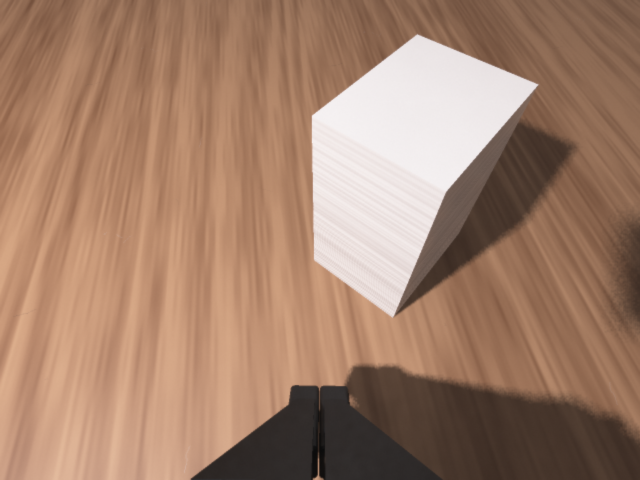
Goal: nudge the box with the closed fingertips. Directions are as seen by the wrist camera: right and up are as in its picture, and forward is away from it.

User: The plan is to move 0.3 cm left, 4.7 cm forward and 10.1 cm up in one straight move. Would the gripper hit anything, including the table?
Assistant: Yes.

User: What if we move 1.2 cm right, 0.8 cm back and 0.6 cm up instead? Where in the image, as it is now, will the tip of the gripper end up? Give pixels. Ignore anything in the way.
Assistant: (358, 388)

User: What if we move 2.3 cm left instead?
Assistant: (251, 398)
